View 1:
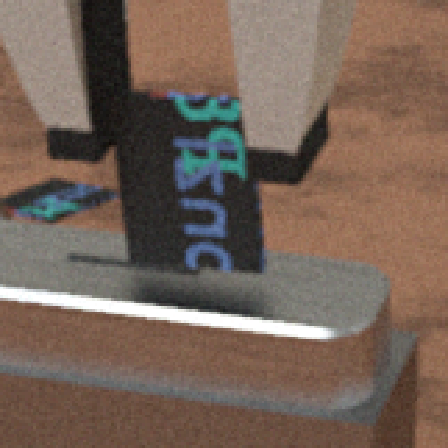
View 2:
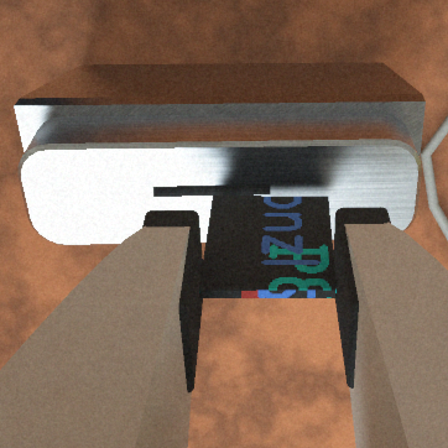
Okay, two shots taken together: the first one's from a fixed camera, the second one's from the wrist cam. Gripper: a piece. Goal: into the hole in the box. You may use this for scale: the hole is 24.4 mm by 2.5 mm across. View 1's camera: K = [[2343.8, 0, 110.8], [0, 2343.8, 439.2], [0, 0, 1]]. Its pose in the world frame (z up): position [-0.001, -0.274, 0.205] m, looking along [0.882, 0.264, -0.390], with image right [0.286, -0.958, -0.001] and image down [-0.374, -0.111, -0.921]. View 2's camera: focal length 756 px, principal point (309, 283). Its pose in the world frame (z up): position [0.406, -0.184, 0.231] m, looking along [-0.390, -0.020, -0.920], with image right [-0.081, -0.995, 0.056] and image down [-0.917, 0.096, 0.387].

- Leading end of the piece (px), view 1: (197, 265)
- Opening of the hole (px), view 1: (132, 264)
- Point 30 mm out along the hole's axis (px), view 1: (118, 105)
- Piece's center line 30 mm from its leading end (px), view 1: (179, 106)
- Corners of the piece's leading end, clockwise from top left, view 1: (132, 255), (267, 268), (263, 275), (128, 261)
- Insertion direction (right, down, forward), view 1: [0.08, 0.82, 0.56]
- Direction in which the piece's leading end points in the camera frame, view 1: [0.12, 0.80, 0.58]
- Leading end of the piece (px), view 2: (270, 199)
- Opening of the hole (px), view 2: (211, 190)
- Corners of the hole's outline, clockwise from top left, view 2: (152, 186), (270, 184), (270, 194), (153, 196)
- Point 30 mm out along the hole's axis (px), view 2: (203, 271)
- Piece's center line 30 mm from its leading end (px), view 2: (268, 287)
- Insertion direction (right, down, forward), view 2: [-0.06, -0.57, 0.82]
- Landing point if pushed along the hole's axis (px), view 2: (270, 194)
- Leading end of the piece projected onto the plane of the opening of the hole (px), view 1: (198, 276)
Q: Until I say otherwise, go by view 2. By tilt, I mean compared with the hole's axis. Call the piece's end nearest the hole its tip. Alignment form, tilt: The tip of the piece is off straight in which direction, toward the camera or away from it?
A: The tip is off straight by 2.3° toward the camera.
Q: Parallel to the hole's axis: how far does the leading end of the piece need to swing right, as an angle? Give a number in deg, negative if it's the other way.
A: -1.5
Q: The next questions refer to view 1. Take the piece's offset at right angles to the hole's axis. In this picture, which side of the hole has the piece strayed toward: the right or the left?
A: It has strayed toward the right.
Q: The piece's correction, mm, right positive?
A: -11.0 mm
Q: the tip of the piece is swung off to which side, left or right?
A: right
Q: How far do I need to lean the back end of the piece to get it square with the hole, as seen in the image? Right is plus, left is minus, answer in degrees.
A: 2.3°
